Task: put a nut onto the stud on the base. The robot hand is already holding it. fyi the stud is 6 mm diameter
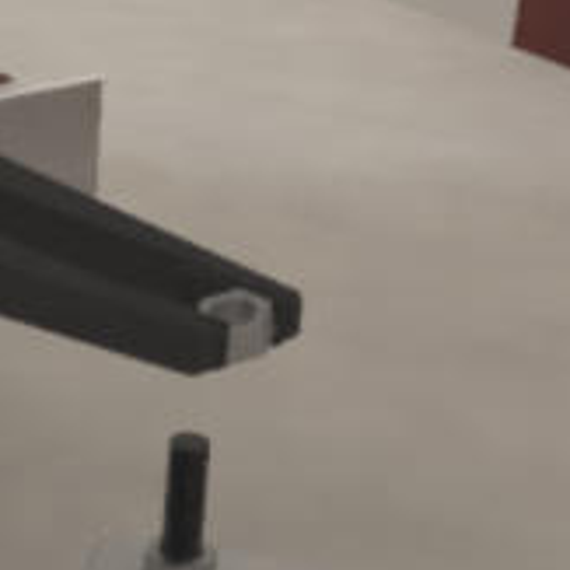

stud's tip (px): [189, 440]
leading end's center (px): [236, 343]
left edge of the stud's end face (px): [169, 438]
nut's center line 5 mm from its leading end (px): [231, 313]
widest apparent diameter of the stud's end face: 42 px
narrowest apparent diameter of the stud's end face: 18 px
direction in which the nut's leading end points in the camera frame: [0.14, 0.77, 0.62]
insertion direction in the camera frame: [-0.07, 0.91, 0.42]
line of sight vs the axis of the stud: 64 degrees
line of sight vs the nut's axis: 54 degrees
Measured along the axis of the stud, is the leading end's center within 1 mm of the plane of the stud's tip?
no
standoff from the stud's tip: 14.3 mm
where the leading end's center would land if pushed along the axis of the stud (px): [227, 436]
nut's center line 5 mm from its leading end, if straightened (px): [239, 309]
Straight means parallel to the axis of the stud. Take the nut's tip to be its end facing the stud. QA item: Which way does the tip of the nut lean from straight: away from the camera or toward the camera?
The tip leans 15° away from the camera.
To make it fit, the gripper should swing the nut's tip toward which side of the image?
Left
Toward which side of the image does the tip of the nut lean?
Right
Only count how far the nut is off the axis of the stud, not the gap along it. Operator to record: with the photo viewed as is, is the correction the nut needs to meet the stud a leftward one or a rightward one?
Leftward
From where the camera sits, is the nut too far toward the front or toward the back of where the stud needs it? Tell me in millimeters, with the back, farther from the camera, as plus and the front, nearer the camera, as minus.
+2.1 mm
